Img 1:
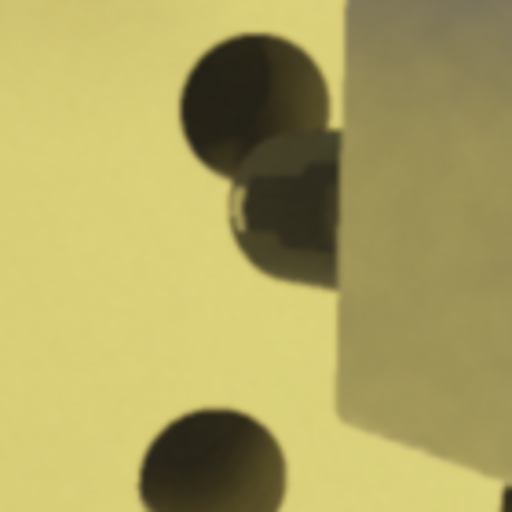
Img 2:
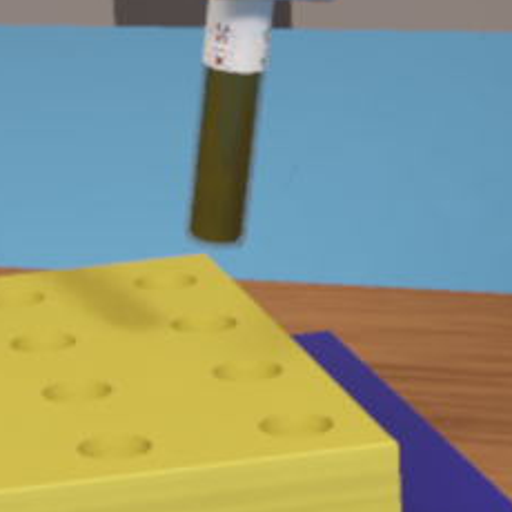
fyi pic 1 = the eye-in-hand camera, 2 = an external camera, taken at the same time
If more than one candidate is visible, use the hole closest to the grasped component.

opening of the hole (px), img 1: (255, 109)
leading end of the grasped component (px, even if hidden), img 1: (299, 207)
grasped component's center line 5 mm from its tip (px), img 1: (319, 209)
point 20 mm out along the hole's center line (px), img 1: (299, 136)
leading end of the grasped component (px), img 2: (214, 240)
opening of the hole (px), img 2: (247, 371)
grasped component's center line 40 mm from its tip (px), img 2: (238, 25)
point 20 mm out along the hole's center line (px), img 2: (241, 265)
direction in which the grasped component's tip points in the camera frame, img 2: [-0.07, 0.96, 0.28]
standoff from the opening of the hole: 25.1 mm
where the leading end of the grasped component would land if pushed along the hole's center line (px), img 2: (222, 373)
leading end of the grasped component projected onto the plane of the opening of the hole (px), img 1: (244, 163)
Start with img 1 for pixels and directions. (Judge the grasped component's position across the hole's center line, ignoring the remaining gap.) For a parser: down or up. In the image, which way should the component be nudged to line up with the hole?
up
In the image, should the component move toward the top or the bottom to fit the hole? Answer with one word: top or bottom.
top
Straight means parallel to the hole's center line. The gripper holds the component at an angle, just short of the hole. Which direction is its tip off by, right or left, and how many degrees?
Left, 6 degrees
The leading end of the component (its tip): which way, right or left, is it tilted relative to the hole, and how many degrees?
Left, 6°
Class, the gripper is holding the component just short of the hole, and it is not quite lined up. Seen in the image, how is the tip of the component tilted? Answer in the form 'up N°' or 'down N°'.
down 7°
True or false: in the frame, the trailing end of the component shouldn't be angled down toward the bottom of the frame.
False
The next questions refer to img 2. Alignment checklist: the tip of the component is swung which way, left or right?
left
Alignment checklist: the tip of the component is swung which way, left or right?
left
